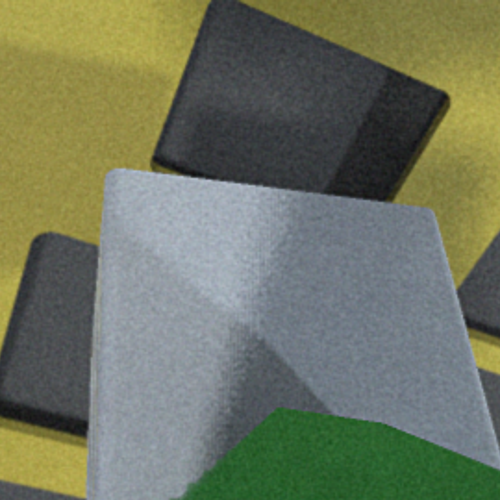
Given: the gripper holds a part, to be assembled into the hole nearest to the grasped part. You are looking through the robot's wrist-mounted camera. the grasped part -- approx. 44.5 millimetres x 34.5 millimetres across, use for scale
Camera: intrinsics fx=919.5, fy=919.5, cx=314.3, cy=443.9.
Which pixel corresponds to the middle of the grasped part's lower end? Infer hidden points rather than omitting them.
(255, 281)

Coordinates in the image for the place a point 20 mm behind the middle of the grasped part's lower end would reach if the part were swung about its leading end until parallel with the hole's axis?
(257, 378)

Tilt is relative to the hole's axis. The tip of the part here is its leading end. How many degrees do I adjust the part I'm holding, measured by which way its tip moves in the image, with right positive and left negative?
3°

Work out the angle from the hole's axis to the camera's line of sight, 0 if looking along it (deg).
30°

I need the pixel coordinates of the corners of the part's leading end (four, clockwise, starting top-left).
(109, 167), (434, 209), (364, 366), (94, 345)

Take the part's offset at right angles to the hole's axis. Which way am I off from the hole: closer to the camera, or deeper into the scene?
Closer to the camera.

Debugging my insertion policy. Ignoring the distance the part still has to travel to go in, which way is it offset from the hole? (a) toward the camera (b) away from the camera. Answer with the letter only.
a

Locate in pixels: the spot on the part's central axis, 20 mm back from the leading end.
(265, 388)

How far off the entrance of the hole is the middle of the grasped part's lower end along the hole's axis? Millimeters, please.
47.3 mm

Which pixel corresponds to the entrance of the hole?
(297, 134)

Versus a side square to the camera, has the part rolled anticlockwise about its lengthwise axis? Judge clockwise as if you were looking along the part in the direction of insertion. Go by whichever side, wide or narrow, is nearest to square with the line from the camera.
no

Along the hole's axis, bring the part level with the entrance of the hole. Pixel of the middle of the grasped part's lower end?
(251, 113)

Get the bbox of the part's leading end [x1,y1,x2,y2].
[94, 167, 434, 366]

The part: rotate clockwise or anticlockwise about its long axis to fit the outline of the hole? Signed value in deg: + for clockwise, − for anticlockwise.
11

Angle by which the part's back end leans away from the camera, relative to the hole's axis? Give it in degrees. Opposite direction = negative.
6
